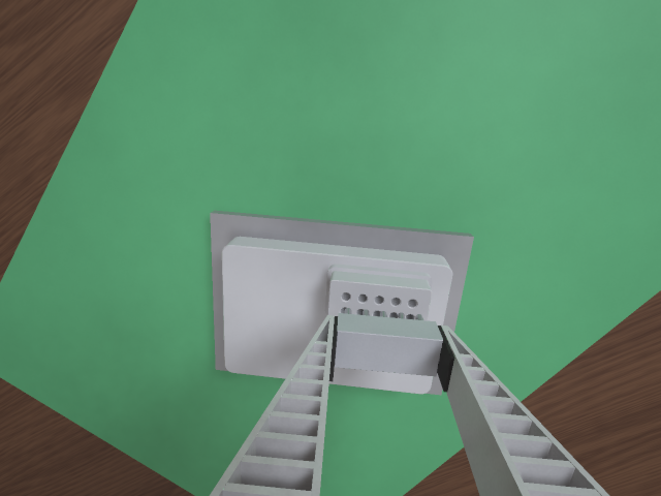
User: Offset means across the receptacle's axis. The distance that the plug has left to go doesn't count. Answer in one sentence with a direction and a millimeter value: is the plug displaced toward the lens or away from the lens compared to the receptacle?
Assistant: It is displaced 1.0 mm away from the lens.
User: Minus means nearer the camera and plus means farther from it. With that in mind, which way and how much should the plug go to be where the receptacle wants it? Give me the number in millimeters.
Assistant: -1.0 mm
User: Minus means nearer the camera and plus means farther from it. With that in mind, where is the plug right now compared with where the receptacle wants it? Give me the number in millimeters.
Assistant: +1.0 mm
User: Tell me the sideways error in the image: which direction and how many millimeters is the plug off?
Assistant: Right, 1.4 mm
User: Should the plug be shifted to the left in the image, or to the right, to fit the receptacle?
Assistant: It should be shifted to the left.
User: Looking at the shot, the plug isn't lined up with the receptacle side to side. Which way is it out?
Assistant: Right
